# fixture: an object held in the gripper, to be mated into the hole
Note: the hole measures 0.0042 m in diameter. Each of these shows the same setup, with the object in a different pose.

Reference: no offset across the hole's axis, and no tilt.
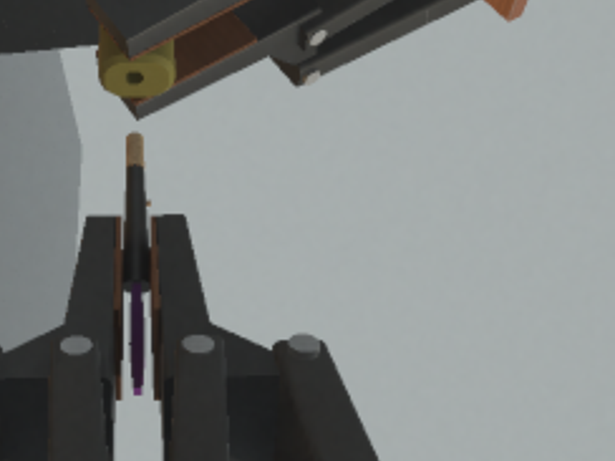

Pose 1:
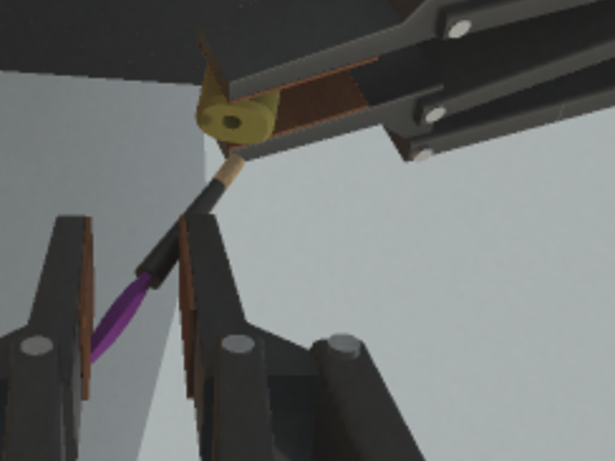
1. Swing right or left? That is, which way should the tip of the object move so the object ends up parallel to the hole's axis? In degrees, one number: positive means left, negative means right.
20
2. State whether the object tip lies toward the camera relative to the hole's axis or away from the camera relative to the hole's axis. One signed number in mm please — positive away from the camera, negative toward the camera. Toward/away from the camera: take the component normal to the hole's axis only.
3.0
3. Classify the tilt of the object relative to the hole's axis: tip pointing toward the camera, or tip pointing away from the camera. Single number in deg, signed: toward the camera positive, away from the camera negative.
-3
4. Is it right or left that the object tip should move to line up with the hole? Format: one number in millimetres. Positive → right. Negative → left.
-2.8

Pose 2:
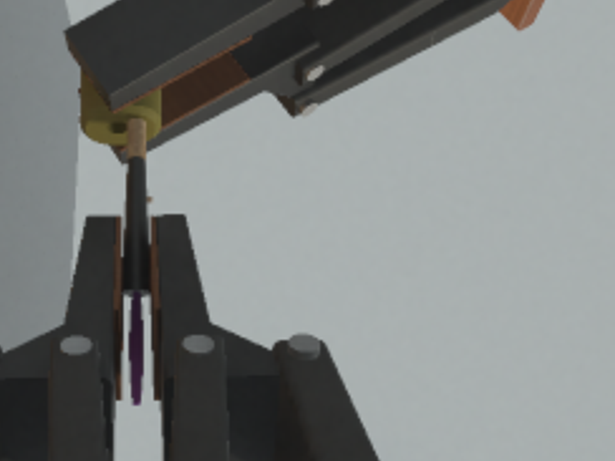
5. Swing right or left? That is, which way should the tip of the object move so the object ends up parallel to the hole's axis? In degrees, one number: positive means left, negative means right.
0
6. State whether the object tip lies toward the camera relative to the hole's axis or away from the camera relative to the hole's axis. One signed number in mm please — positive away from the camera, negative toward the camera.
-2.8
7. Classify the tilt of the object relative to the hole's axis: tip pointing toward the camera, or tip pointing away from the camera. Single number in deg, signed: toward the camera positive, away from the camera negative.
10
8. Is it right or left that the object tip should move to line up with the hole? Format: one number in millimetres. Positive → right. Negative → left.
-3.7
